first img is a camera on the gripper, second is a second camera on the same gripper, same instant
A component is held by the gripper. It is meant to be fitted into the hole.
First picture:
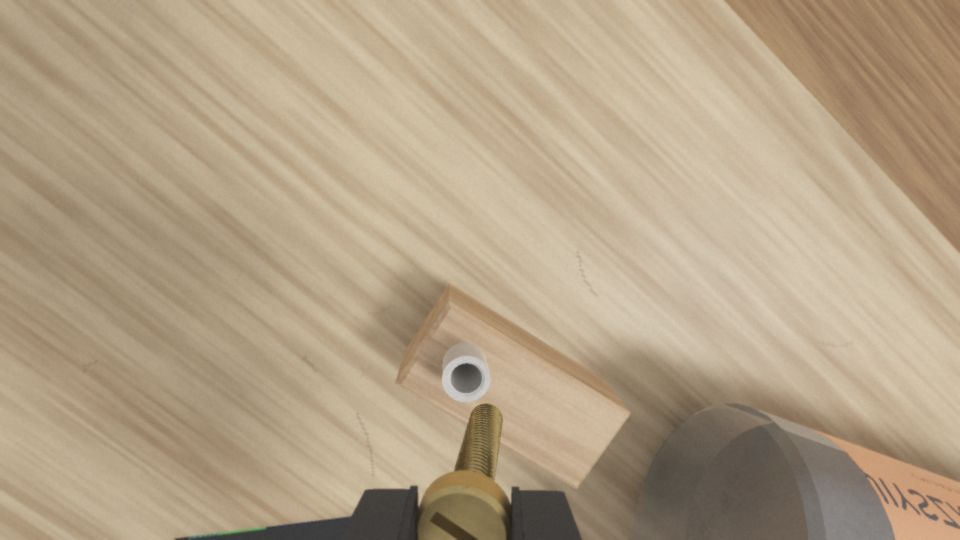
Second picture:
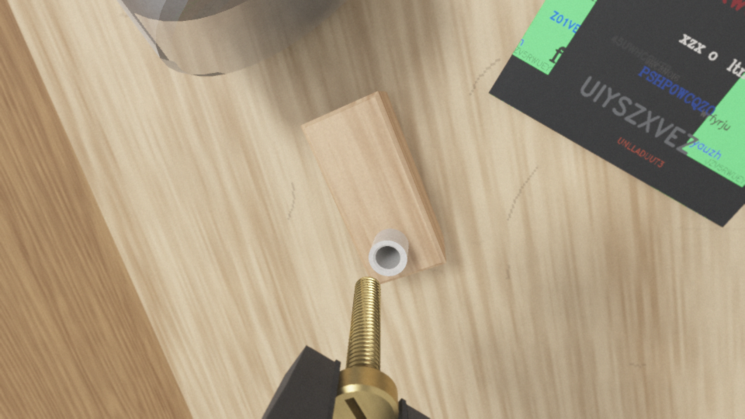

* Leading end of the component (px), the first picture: (486, 418)
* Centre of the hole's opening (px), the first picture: (466, 379)
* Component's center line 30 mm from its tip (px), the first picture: (464, 520)
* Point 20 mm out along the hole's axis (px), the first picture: (469, 420)
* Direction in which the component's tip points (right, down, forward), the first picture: [0.10, -0.12, 0.99]
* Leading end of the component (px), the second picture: (367, 286)
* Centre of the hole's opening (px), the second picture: (387, 258)
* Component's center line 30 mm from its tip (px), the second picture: (361, 400)
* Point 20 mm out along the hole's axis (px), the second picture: (379, 294)
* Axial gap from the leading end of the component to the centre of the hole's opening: 20 mm
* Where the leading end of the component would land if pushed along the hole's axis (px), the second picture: (378, 252)
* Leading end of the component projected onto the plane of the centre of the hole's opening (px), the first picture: (480, 378)
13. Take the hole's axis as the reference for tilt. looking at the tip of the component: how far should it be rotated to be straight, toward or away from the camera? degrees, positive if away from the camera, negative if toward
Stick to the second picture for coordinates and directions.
+5°
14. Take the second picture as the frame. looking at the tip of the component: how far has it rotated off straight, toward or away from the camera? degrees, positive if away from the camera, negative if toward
-5°
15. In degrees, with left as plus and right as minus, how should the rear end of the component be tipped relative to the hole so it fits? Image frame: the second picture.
+8°
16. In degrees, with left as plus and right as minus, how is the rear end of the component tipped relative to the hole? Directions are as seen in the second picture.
-8°
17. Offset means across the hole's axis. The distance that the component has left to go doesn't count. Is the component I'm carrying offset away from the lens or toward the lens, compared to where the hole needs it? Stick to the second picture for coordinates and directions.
It's offset toward the lens.
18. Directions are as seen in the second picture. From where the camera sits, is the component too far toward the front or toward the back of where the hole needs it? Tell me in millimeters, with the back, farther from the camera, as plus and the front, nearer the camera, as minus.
-1 mm
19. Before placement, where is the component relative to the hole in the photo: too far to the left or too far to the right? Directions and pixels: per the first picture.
It's too far to the right.
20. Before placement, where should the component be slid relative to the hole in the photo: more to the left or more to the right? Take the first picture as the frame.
It should be slid more to the left.
